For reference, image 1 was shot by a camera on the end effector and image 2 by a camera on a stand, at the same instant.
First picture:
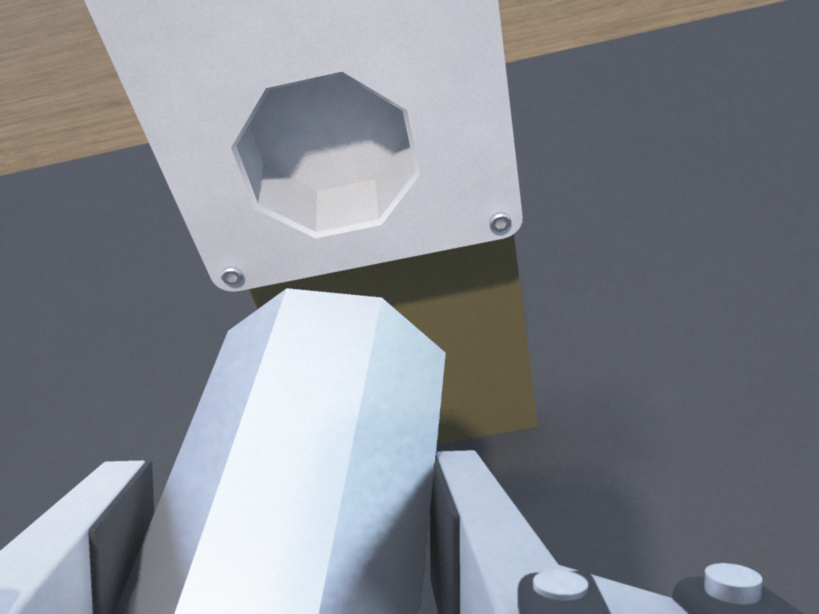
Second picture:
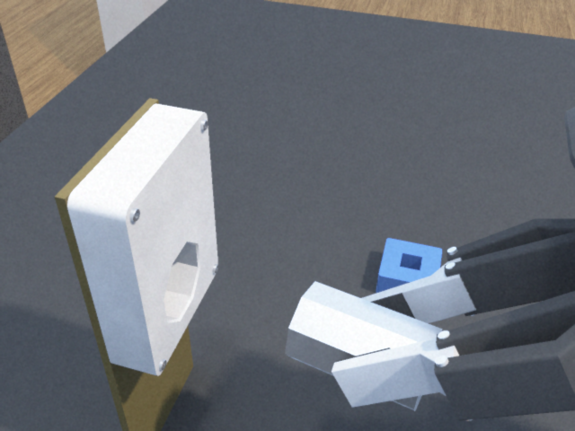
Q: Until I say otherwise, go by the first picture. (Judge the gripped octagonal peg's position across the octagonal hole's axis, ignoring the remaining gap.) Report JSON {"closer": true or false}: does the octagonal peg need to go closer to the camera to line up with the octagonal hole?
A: {"closer": true}
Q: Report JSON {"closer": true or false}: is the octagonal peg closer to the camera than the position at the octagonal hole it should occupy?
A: {"closer": false}
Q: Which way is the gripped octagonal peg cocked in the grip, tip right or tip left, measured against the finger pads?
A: right
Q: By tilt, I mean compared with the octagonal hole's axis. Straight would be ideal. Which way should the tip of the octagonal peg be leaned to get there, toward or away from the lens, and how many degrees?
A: Away from the lens, 2°
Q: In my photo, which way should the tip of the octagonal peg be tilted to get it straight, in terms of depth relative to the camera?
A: Away from the camera
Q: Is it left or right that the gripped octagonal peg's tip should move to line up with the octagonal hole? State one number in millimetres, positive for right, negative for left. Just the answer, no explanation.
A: -1.7
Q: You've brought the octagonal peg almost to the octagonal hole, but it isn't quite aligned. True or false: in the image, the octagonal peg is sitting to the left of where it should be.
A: False
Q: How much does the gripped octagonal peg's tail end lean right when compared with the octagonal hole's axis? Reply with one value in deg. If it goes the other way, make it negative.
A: -10
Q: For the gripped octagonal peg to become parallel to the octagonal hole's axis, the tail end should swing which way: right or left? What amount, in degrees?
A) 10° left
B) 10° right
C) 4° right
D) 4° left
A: B
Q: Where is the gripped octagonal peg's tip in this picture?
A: [337, 373]
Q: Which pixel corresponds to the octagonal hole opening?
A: [327, 161]
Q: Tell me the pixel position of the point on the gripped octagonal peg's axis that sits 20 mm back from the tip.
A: [314, 469]
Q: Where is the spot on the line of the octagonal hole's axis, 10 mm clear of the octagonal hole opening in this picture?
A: [327, 184]
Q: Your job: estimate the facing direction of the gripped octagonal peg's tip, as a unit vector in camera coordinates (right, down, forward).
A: [0.11, -0.66, 0.74]
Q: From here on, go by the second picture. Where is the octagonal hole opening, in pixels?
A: [183, 282]
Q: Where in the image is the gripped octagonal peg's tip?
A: [303, 320]
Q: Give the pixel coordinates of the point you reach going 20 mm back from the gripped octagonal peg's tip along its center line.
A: [342, 335]
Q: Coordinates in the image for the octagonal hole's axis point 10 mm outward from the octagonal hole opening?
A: [202, 286]
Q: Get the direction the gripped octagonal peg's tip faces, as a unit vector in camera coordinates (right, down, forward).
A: [-0.89, -0.30, 0.34]
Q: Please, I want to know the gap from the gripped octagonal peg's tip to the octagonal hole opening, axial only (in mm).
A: 60.7
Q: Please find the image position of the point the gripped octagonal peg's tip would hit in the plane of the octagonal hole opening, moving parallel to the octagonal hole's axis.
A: [184, 290]
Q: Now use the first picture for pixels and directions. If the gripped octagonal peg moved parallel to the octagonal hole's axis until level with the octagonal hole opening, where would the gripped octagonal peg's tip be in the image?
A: [335, 184]
